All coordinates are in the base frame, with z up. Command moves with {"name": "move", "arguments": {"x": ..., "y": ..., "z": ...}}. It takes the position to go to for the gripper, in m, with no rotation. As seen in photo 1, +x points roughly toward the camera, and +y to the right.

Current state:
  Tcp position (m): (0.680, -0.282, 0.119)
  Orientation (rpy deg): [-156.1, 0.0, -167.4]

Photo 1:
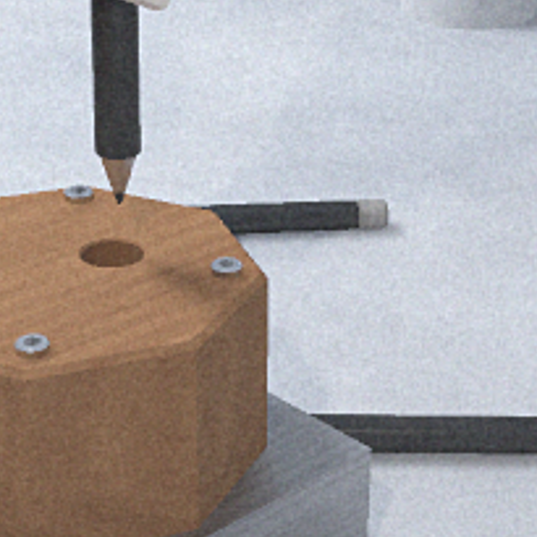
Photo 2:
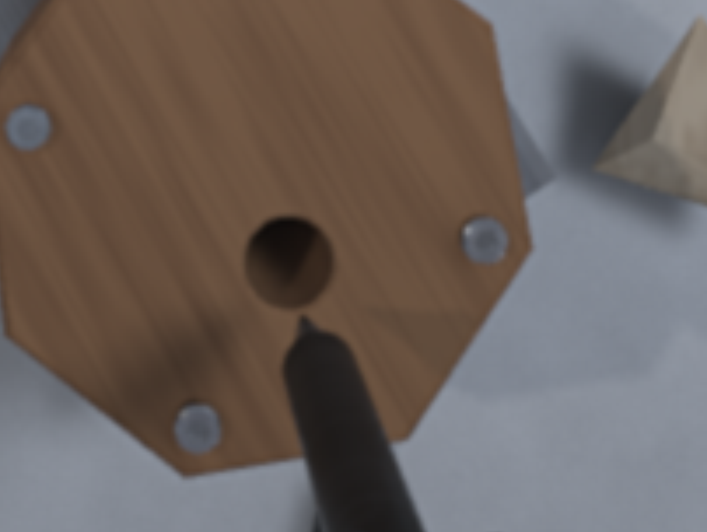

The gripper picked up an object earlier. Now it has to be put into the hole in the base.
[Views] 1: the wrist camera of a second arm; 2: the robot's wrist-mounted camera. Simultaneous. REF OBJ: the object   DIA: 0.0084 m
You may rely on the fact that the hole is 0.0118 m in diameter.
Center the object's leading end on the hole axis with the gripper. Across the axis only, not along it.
{"name": "move", "arguments": {"x": 0.680, "y": -0.283, "z": 0.119}}
